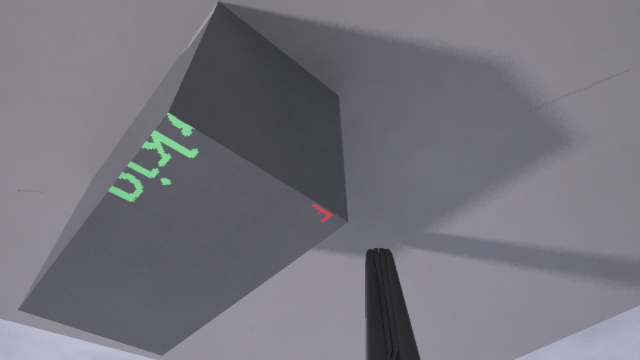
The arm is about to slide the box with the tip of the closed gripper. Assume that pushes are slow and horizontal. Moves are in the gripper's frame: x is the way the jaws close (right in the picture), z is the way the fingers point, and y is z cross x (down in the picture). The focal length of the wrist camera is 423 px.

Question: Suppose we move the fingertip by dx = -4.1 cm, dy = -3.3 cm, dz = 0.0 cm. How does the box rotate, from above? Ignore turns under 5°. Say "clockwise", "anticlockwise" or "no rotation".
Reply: no rotation
